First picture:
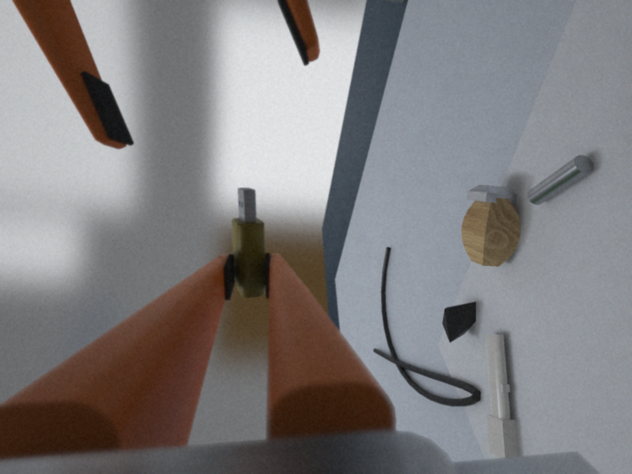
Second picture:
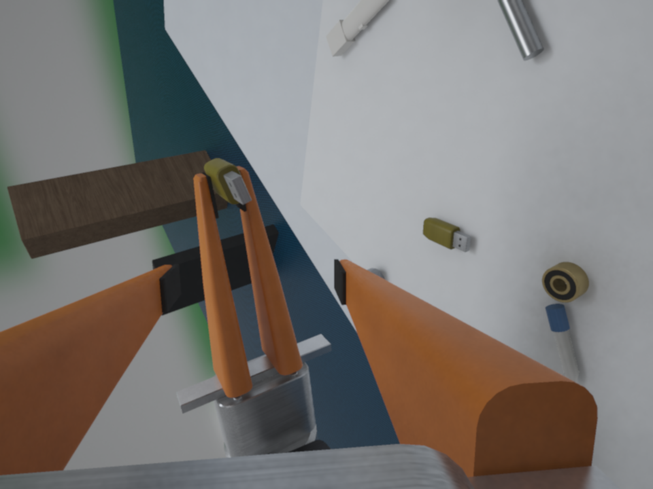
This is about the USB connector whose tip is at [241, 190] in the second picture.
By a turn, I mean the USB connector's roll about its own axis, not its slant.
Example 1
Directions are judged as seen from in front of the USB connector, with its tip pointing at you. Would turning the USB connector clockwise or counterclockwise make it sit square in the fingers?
Clockwise
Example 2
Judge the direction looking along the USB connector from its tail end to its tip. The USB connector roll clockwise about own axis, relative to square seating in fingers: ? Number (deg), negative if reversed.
15
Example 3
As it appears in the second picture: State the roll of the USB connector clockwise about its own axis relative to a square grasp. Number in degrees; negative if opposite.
-15
